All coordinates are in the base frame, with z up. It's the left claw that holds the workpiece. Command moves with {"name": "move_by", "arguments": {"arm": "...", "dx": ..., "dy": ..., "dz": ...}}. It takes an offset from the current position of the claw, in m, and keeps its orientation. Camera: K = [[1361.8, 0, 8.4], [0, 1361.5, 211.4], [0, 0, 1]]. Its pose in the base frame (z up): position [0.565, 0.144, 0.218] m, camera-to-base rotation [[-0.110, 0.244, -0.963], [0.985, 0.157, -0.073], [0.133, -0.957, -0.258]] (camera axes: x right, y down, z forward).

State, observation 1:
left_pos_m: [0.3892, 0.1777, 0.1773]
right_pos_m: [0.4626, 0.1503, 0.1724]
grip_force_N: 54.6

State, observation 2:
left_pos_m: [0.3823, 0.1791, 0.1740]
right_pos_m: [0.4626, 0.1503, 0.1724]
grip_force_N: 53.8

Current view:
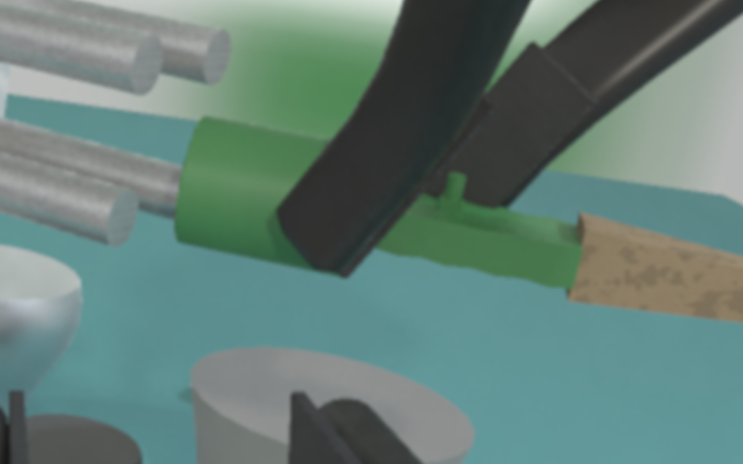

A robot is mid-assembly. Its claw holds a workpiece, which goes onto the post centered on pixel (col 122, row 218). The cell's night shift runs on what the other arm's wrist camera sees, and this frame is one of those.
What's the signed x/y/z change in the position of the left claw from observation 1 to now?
[-0.0069, 0.0014, -0.0033]
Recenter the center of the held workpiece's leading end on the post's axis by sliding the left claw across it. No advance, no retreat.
{"name": "move_by", "arguments": {"arm": "left", "dx": 0.0007, "dy": -0.0004, "dz": -0.0081}}
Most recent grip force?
53.8 N
